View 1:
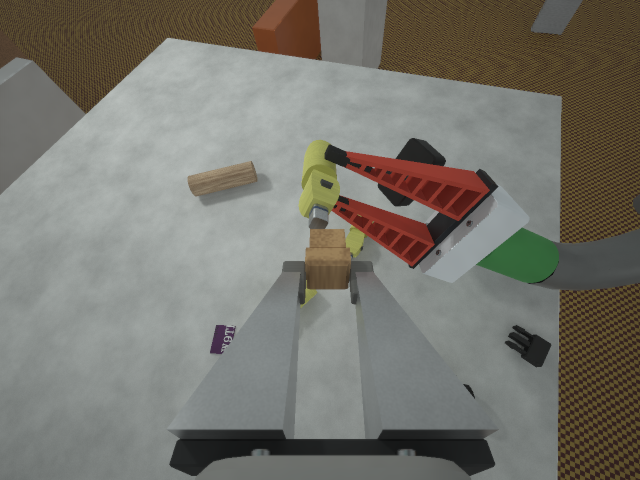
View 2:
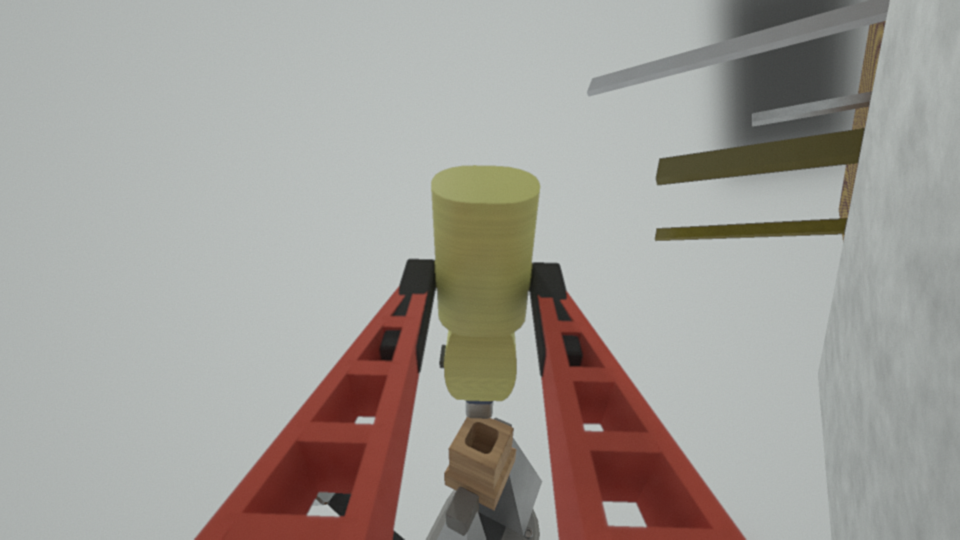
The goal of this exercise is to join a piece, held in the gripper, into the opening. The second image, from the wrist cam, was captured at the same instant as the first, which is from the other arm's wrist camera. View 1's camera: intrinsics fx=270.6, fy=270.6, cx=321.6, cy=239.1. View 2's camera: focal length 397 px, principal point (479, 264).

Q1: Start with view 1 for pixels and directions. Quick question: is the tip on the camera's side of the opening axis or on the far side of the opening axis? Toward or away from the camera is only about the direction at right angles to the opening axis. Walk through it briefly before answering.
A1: View 1: tip at (318, 225), opening at (327, 241)
View 2: tip at (479, 407), opening at (482, 437)
Let g be the gap along the axis, d the offset away from view 1's camera, and s the offset to the right in view 1
s ≈ -4.7 mm
In view 1 it looks 9.0 mm out along the axis: 0.68 g - 0.73 d - 0.02 s = 9.0
In view 2 it looks -1.3 mm across the axis (right is positive): 0.92 d - 0.4 s = -1.3
Solving: g = 9.4 mm, d = -3.5 mm
Final answer: Camera's side
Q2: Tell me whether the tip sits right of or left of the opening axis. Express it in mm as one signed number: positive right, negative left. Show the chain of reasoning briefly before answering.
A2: Tip at (318, 225), opening at (327, 241)
Gap along the axis ≈ 9.3 mm
Pushed straight in, it lands at (318, 236)
Its miss has a component of 8.8 px left
Scale that way ≈ 1.87 px/mm
Offset = 8.8 / 1.87 = 4.7 mm
Final answer: -4.7
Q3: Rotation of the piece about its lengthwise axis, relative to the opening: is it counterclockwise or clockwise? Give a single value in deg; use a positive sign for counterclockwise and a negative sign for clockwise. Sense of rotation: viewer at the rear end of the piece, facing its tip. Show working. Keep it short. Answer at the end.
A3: Across its tip, its midline runs from (310, 222) to (325, 227)
Matched to the opening, that would run from (310, 225) to (326, 225)
So it's rolled about 24° counterclockwise
Final answer: 24
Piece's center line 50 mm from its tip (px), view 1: (319, 178)
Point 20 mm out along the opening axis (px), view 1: (326, 217)
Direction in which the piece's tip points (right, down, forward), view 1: [0.00, 0.68, -0.73]
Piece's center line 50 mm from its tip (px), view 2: (482, 298)
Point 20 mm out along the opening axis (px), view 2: (483, 402)
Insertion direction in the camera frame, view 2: [-0.02, 0.82, 0.57]
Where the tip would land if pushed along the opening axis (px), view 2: (478, 422)
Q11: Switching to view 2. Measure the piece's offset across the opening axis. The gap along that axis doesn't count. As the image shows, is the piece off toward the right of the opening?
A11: No
